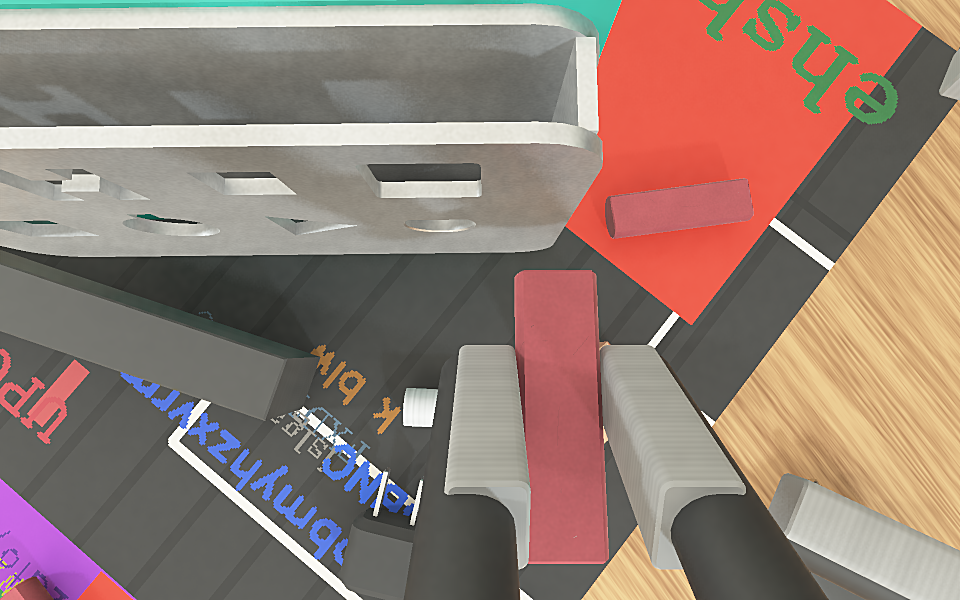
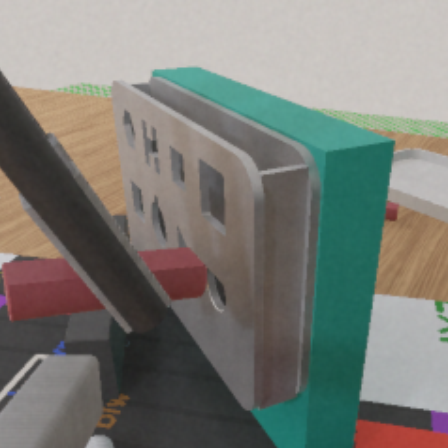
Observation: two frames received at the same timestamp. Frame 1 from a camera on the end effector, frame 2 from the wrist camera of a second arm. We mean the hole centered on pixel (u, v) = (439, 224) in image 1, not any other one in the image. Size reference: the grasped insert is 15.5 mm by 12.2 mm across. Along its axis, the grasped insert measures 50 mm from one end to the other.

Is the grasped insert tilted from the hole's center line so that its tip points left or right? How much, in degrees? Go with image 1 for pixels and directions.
Right, 1°

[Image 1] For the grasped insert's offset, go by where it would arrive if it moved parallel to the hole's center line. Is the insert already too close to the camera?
Yes

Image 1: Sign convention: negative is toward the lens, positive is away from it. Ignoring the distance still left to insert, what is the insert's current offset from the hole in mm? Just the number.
-22.3

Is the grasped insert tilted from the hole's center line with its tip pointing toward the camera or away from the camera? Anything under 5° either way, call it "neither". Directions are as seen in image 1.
Away

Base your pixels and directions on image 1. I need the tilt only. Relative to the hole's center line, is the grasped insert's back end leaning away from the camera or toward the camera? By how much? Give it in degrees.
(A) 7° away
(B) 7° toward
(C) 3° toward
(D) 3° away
B

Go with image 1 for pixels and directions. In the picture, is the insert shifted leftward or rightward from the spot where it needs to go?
It's shifted rightward.

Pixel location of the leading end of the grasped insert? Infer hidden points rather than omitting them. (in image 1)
(554, 275)

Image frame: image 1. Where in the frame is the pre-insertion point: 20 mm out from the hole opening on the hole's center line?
(440, 310)

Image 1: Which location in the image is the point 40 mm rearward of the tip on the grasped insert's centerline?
(561, 497)

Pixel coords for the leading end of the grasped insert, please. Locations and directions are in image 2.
(197, 270)

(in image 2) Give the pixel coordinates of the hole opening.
(215, 288)

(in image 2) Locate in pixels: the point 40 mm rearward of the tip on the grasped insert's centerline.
(48, 285)

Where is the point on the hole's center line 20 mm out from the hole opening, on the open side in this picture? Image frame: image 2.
(160, 302)

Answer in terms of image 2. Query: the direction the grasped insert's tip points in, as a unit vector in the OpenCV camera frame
[0.90, -0.13, 0.43]

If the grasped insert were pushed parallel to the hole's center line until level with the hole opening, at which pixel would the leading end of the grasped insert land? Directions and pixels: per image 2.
(245, 258)

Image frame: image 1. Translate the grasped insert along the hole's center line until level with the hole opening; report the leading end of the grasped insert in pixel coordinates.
(553, 197)
